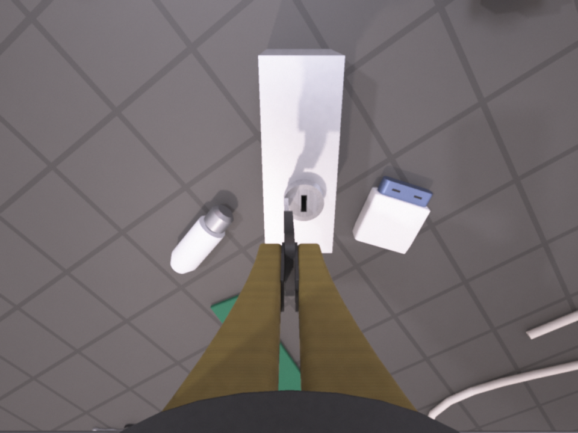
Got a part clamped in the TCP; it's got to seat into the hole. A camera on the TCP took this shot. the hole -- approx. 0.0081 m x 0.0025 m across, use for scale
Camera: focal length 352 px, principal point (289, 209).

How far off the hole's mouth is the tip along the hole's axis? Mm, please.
0.2 mm
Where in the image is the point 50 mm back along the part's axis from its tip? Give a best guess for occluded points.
(289, 269)
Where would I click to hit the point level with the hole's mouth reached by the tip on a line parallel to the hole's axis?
(285, 201)
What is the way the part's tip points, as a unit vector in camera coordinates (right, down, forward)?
[-0.03, -0.42, 0.90]
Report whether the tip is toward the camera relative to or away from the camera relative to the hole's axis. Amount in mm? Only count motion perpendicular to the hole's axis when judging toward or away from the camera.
Toward, 1.1 mm
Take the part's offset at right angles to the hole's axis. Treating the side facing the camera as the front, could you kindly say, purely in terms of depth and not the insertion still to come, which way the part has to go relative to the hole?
Toward the back
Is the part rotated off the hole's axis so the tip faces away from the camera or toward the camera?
Away
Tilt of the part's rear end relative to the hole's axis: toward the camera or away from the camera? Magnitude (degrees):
Toward, 2°
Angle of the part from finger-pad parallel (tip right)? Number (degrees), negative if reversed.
-2
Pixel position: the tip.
(285, 202)
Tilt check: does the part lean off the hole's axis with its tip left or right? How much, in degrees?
Left, 2°
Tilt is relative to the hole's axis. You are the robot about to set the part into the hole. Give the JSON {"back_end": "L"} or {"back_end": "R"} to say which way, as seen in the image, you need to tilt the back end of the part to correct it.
{"back_end": "L"}
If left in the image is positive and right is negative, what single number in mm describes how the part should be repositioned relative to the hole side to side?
-7.7 mm
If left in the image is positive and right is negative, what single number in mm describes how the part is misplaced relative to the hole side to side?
+7.7 mm
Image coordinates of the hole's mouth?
(303, 203)
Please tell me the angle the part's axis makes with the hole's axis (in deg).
3°
